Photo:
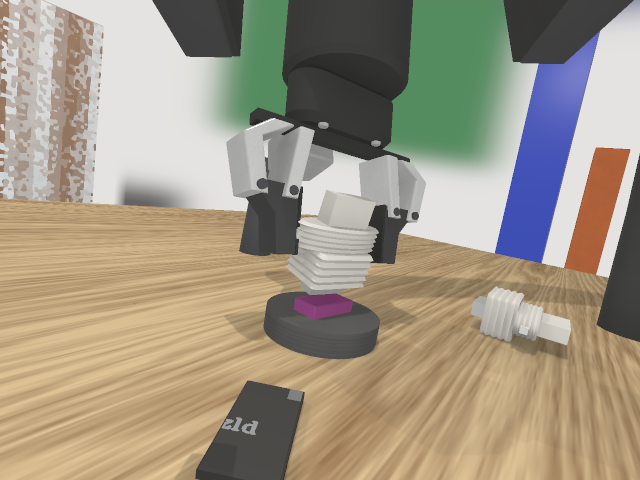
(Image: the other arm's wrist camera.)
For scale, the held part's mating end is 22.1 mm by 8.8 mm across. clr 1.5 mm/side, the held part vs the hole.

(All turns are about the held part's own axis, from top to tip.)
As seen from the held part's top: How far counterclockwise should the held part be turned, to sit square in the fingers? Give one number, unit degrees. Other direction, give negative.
-8.3
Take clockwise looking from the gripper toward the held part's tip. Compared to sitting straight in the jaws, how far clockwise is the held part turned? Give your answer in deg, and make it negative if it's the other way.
-8.3
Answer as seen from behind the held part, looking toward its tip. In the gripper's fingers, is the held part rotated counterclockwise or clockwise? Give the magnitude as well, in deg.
counterclockwise, 8.3°
